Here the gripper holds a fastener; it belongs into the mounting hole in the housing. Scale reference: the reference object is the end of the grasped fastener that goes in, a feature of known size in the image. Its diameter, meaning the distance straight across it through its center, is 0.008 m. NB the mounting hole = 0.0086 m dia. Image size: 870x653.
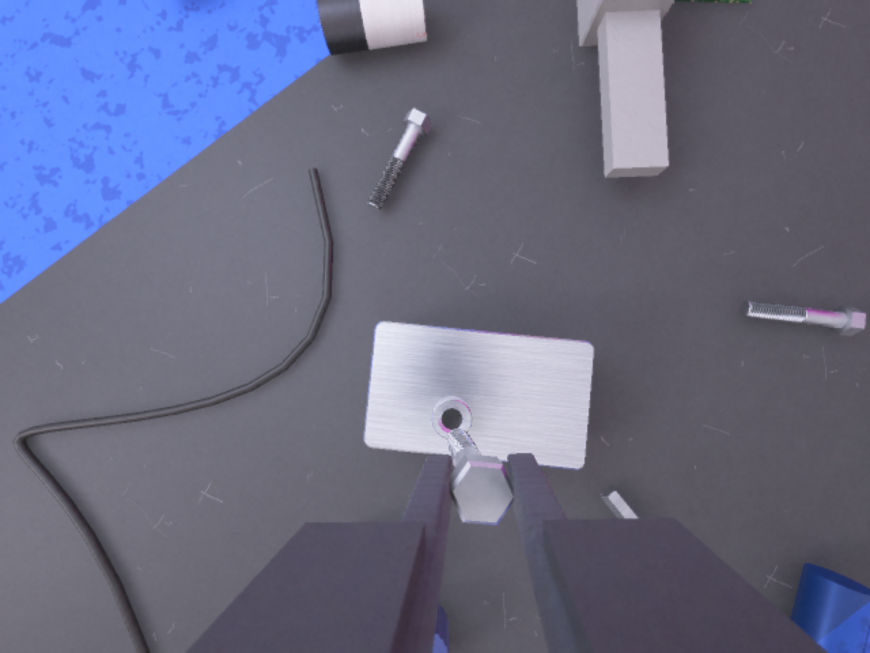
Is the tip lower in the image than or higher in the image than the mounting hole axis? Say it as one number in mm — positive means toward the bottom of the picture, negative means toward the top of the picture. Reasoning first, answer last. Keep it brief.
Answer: Tip at (458, 440), mounting hole at (451, 419)
Gap along the axis ≈ 29.7 mm
Pushed straight in, it lands at (456, 423)
Its miss has a component of 3.9 px toward the bottom of the picture
Scale that way ≈ 2.52 px/mm
Offset = 3.9 / 2.52 = 1.5 mm
So: 1.5
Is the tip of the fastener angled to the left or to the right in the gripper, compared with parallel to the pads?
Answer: left
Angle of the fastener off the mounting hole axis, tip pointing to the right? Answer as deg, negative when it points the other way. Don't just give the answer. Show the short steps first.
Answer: Tip at (458, 440)
50 mm back along its center line: (481, 490)
If it were straight, that would be at (465, 493)
The difference has a component of 16.1 px to the right
At about 4.76 px/mm, that's 16.1 / 4.76 = 3.4 mm
Its rear end leans asin(3.4 / 50) = 4° that way, so its tip points to the left
So: -4
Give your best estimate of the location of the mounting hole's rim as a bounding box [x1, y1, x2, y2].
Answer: [441, 408, 462, 430]
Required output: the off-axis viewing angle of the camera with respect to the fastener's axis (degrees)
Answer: 13 degrees
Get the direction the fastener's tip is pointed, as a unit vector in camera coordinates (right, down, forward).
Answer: [-0.04, 0.06, 1.00]
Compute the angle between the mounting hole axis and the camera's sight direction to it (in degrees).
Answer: 10 degrees
